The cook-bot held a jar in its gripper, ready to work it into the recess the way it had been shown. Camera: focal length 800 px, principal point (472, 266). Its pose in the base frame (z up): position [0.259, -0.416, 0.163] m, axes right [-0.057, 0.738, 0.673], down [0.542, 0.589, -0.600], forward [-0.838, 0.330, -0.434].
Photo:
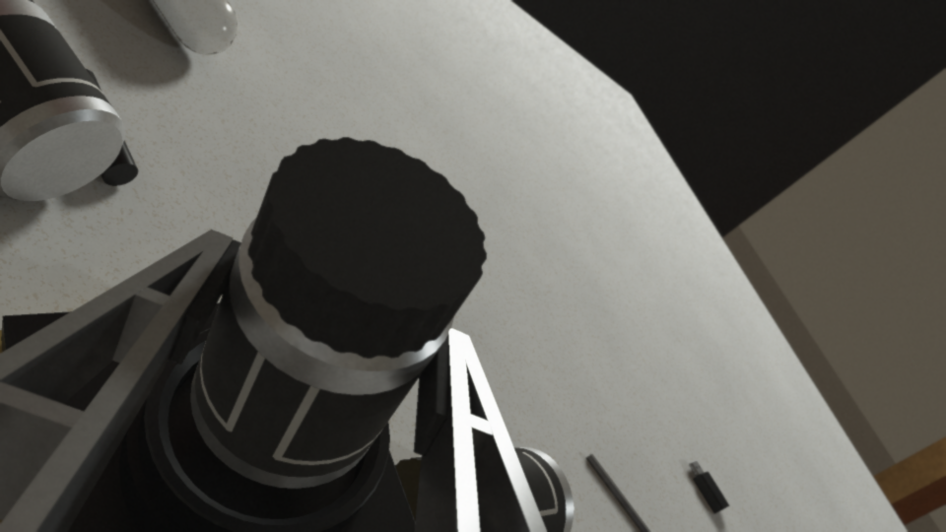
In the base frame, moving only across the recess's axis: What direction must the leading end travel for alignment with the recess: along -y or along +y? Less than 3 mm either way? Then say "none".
none
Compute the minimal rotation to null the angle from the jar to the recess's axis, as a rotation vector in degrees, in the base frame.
[0, 0, 0]
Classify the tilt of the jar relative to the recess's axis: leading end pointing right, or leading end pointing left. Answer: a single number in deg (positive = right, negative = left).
0.2
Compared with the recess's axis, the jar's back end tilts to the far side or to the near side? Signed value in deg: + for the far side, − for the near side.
0.0
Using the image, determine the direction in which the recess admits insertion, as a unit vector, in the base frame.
[-0.19, 0.27, -0.94]
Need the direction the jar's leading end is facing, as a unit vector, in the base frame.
[-0.19, 0.28, -0.94]
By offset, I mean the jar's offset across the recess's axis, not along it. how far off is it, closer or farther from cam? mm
closer, 1 mm
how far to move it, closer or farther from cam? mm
farther, 1 mm
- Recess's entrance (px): (275, 418)
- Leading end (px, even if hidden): (285, 405)
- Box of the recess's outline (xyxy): [169, 335, 370, 514]
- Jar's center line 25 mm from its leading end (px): (323, 331)
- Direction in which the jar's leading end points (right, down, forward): [-0.42, 0.63, 0.66]
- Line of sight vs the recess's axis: 32.8°
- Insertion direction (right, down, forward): [-0.42, 0.62, 0.66]
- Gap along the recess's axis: 7 mm
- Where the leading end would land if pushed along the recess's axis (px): (275, 424)
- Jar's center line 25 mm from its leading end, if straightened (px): (324, 332)
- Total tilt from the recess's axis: 0.2°
